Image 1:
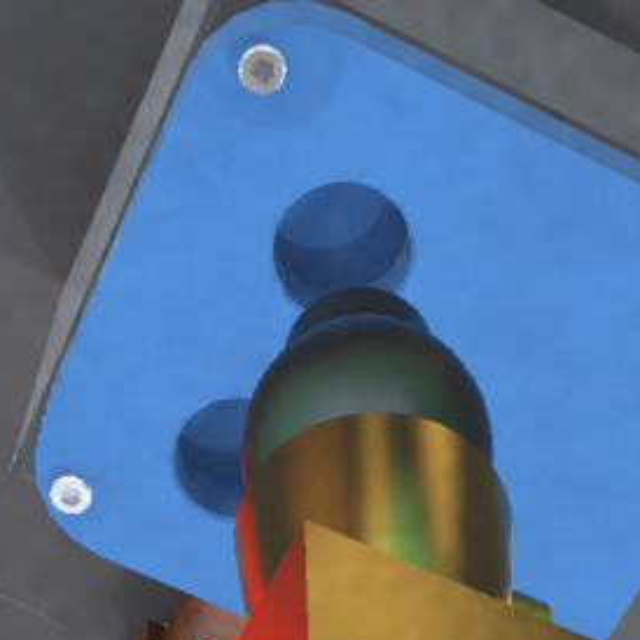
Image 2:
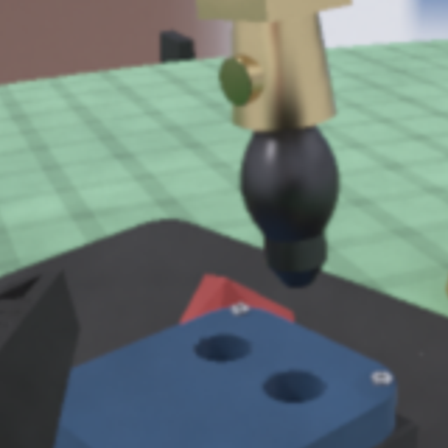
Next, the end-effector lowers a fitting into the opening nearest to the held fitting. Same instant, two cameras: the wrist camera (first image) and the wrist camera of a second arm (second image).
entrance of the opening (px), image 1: [342, 253]
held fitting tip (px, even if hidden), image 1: [356, 332]
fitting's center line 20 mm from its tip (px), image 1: [365, 446]
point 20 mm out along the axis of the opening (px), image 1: [346, 329]
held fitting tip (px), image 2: [298, 282]
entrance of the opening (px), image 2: [294, 385]
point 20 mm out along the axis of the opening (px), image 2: [293, 299]
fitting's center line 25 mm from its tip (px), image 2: [287, 159]
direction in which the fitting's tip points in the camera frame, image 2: [0.07, 0.90, 0.44]
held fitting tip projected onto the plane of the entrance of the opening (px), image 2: [299, 388]
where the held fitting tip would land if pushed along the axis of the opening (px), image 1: [350, 238]
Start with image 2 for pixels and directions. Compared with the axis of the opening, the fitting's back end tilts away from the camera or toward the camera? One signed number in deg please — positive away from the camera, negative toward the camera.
+1
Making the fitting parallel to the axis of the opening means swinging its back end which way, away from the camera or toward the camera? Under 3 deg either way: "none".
none
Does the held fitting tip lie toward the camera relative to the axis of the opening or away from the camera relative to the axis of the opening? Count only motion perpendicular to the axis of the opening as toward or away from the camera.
toward
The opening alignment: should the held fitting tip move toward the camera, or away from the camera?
away
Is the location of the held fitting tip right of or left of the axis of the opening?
right
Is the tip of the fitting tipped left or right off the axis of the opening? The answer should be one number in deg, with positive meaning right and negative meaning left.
+4
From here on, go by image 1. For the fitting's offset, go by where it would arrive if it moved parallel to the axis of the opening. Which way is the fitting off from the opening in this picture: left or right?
right
